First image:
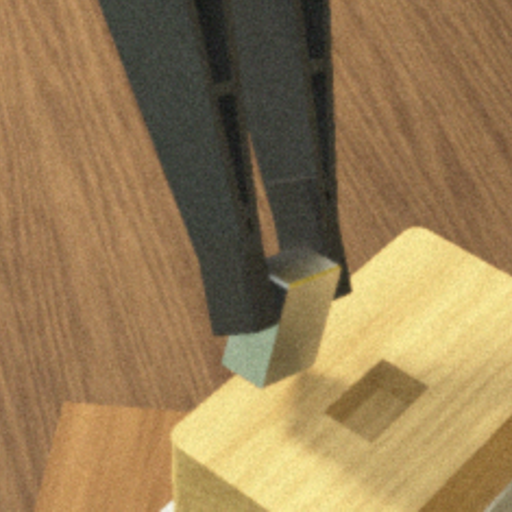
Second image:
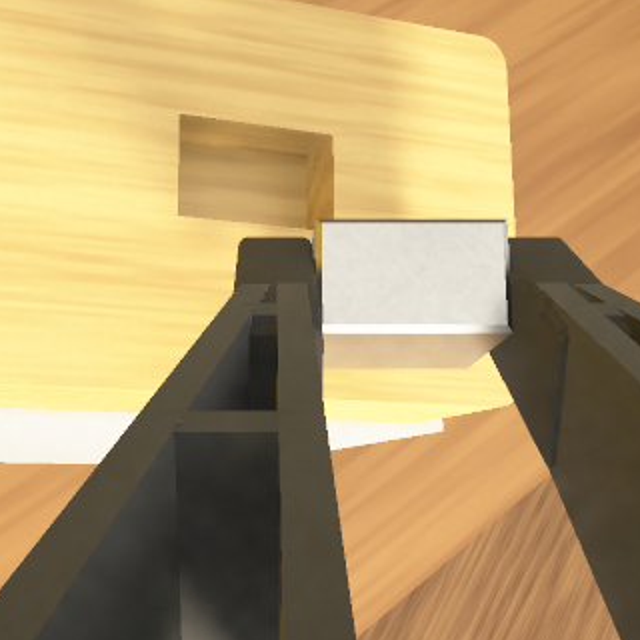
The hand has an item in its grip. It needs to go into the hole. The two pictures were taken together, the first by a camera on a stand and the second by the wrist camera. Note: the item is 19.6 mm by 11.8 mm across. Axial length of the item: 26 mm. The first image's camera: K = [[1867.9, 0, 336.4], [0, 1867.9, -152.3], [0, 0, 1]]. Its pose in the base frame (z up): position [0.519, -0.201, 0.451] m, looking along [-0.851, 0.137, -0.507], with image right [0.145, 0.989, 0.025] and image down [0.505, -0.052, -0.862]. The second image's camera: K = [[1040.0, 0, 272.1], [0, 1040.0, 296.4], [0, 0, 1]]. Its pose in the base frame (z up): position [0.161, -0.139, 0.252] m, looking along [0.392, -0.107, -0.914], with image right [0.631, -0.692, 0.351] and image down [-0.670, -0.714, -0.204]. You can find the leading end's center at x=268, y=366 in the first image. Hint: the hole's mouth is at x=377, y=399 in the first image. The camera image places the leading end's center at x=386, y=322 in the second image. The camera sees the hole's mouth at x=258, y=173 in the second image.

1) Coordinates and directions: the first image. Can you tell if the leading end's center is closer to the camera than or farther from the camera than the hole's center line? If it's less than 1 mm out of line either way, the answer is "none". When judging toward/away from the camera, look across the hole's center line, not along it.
Farther
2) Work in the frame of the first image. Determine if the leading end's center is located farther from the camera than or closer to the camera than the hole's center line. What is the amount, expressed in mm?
Farther, 1.5 mm
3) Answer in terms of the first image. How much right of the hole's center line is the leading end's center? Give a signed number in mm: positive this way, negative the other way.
-24.7
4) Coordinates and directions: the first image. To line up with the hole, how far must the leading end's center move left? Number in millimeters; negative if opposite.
-24.7
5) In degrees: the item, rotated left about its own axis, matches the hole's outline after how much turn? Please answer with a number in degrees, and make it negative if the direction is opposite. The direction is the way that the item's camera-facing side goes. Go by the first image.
0
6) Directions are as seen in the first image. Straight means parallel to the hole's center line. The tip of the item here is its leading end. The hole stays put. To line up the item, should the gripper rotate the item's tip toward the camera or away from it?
Rotate the tip 17° away from the camera.
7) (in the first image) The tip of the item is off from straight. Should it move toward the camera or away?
away
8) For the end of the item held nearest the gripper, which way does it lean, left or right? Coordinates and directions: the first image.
right
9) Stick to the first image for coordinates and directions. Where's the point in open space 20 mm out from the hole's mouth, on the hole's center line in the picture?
x=380, y=335
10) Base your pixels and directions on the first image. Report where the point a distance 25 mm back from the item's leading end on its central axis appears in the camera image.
x=294, y=267
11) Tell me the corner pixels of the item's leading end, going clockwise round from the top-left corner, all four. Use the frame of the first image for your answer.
x=224, y=366, x=275, y=344, x=310, y=366, x=260, y=390
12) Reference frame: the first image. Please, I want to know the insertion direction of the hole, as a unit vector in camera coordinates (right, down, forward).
[-0.02, 0.86, 0.51]
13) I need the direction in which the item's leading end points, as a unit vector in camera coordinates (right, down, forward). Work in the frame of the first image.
[-0.24, 0.94, 0.24]
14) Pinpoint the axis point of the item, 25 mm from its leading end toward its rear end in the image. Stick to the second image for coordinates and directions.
x=412, y=275
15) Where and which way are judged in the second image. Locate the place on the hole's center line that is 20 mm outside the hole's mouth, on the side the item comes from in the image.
x=318, y=118
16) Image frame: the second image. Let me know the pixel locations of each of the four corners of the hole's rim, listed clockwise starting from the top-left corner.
x=179, y=113, x=333, y=135, x=334, y=232, x=177, y=215
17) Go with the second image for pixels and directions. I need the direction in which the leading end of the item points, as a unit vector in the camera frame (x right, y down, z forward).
[0.00, 0.21, 0.98]
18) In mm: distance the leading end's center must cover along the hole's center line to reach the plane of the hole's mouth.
7.7 mm
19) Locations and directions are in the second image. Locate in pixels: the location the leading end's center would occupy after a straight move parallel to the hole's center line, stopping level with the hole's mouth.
x=359, y=333
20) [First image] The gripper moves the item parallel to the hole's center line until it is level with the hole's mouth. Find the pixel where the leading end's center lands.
x=267, y=391
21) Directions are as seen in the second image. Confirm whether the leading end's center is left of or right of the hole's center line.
Right
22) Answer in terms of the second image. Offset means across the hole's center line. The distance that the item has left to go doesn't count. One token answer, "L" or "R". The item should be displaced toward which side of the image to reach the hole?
L
